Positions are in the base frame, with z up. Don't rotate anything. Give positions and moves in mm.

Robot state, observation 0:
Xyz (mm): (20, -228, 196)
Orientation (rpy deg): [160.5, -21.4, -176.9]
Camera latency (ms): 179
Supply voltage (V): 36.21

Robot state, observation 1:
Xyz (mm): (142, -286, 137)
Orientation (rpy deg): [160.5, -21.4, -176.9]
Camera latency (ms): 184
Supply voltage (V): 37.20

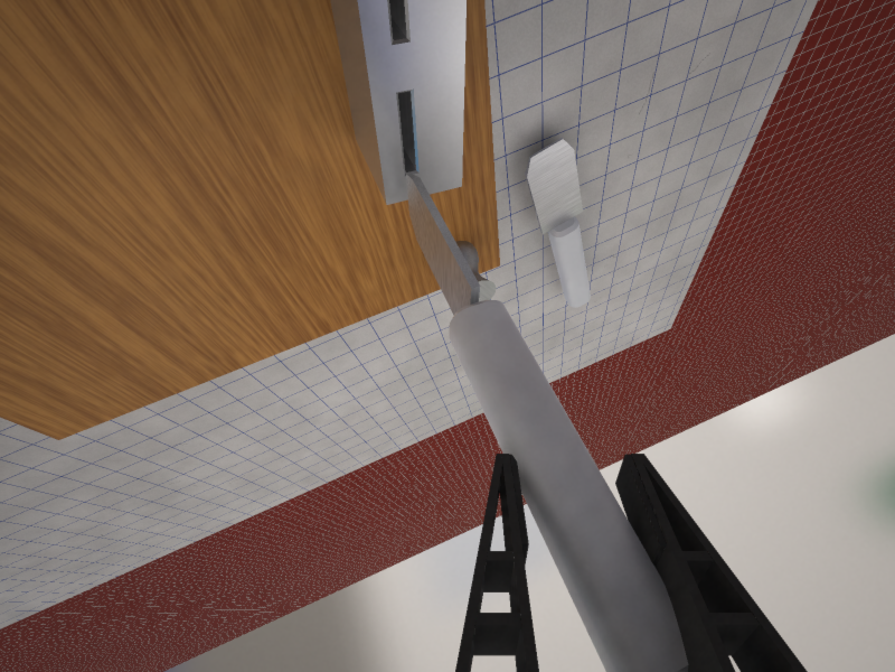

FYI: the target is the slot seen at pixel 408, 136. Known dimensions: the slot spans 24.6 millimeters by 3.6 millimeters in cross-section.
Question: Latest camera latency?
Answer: 184 ms
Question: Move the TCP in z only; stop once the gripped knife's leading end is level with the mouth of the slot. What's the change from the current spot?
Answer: (0, 0, -6)
